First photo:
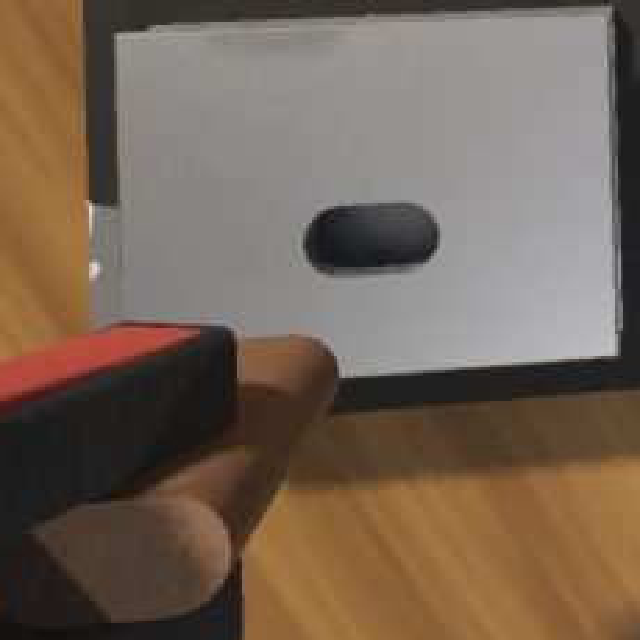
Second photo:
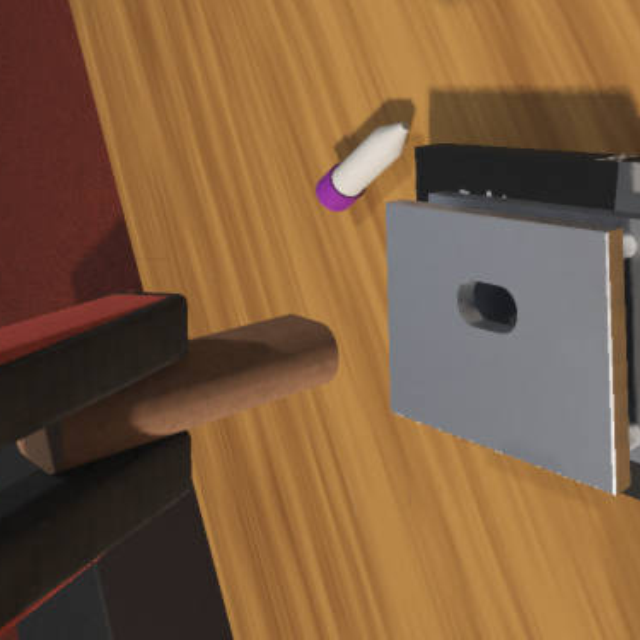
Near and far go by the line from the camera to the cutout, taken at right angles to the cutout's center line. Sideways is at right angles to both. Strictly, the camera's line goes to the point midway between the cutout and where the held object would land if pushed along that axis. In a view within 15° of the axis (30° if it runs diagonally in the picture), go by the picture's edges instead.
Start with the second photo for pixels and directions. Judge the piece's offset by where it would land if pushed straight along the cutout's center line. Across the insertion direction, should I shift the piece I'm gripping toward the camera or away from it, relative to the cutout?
I should shift it away from the camera.
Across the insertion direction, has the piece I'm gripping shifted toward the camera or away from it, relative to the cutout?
It has shifted toward the camera.
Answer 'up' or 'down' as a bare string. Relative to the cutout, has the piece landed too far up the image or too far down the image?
up
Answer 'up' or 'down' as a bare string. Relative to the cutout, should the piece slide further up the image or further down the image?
down
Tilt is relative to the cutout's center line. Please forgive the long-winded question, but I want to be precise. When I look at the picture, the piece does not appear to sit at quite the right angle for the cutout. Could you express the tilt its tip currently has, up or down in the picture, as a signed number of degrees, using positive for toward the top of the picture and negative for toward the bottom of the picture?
-2°
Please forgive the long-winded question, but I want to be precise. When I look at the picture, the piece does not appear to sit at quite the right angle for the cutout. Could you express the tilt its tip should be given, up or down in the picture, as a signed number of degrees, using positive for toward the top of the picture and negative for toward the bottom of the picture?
+2°
